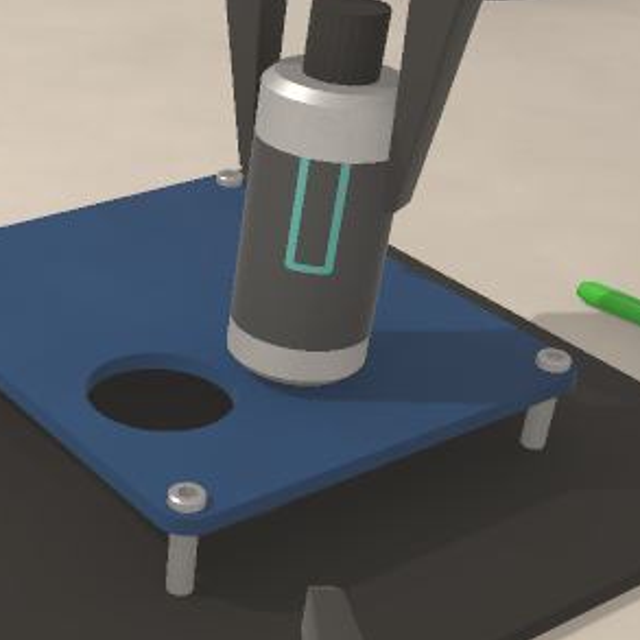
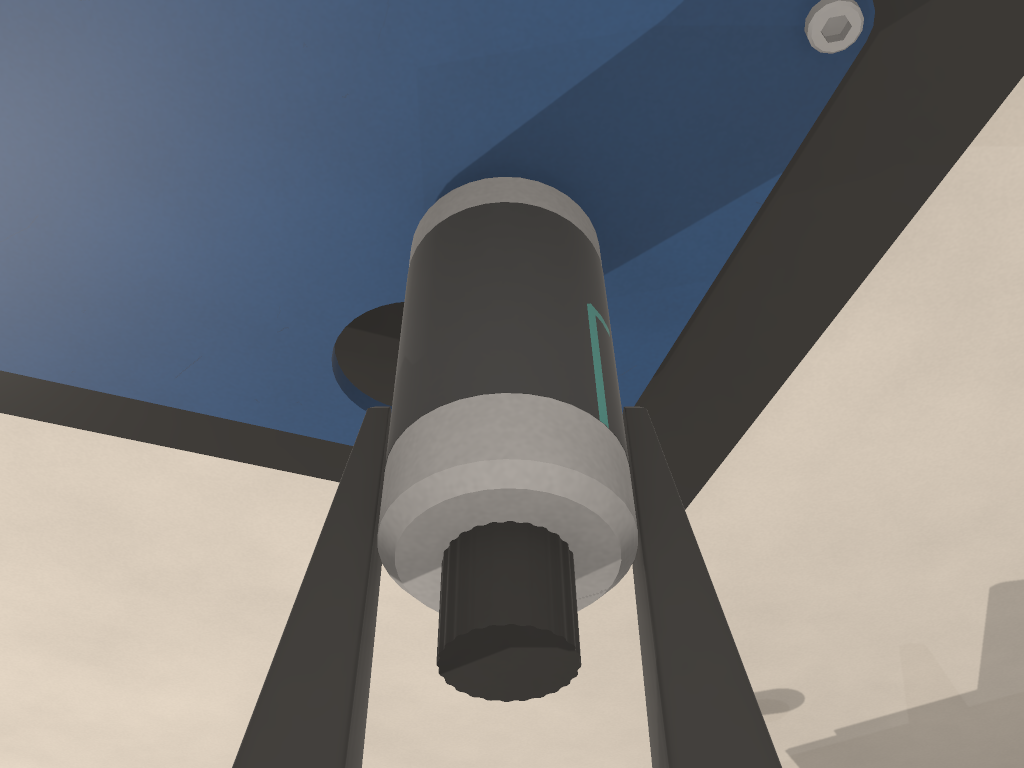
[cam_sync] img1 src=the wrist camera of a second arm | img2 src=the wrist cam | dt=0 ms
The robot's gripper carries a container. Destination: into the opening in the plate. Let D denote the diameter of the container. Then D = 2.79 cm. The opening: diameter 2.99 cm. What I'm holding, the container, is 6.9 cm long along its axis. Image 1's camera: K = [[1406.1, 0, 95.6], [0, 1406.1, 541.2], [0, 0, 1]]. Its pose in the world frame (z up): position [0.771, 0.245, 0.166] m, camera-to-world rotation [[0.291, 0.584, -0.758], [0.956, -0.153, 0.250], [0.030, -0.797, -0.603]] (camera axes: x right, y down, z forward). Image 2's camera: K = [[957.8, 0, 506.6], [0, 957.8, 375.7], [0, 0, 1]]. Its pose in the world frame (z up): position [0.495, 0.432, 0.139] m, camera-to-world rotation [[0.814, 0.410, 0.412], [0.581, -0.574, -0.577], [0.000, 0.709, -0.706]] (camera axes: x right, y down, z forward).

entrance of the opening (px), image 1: (160, 390)
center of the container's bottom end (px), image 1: (294, 356)
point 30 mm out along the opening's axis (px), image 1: (170, 249)
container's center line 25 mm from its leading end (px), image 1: (313, 240)
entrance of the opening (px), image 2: (420, 368)
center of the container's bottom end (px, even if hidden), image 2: (505, 251)
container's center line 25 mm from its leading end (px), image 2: (506, 362)
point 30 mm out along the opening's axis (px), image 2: (407, 510)
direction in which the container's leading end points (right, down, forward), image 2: [-0.01, -0.67, 0.74]
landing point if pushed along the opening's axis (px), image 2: (505, 245)
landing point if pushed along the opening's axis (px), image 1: (293, 363)
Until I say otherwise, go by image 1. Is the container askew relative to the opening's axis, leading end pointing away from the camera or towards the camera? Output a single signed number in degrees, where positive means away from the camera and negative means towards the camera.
-2
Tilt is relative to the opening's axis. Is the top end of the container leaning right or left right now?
Right
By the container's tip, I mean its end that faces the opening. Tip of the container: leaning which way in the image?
Left
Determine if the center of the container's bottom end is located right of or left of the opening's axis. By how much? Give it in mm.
25.6 mm right
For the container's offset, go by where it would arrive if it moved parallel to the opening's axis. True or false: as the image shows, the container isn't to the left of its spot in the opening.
True
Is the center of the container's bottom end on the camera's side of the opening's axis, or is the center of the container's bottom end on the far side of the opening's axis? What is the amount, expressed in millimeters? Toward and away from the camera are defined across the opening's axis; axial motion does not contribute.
15.1 mm to the far side
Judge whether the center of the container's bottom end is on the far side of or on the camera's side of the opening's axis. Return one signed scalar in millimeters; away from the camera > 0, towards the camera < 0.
15.1
